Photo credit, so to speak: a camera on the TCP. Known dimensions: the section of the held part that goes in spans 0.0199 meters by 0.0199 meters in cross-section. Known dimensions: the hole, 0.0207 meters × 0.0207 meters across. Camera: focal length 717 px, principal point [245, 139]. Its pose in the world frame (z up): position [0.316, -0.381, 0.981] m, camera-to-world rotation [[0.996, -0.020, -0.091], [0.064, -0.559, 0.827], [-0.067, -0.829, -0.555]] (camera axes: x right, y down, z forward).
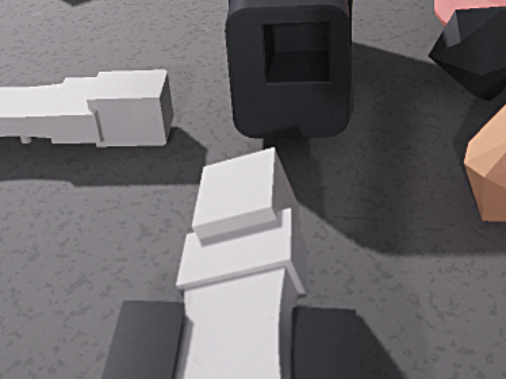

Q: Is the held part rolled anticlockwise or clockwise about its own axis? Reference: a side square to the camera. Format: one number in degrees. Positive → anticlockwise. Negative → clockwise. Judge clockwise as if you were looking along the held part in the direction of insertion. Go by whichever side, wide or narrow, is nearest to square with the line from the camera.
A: 25
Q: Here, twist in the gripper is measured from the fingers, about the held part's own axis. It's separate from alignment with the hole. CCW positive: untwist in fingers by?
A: -20°
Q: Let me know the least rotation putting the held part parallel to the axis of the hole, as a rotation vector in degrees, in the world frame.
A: [1, 0, 0]
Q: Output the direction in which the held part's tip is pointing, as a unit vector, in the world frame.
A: [0.00, 1.00, -0.02]
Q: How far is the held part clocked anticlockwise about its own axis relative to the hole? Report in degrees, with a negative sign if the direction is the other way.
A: 17
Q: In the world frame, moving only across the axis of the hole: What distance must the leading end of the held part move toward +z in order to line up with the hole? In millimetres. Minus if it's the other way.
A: 12
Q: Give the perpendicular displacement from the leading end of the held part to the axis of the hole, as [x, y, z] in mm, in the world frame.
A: [12.2, 0.0, 12.2]
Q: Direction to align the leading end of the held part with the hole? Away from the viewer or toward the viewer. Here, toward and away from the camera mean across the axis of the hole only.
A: toward
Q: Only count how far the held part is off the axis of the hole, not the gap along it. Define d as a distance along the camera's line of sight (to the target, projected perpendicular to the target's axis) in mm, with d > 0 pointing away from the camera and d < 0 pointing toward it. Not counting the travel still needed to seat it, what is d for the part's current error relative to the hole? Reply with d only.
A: 13
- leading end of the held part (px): [252, 184]
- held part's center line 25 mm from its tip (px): [245, 246]
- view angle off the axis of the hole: 27 degrees
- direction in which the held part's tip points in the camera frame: [0.07, -0.54, 0.84]
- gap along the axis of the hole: 52 mm
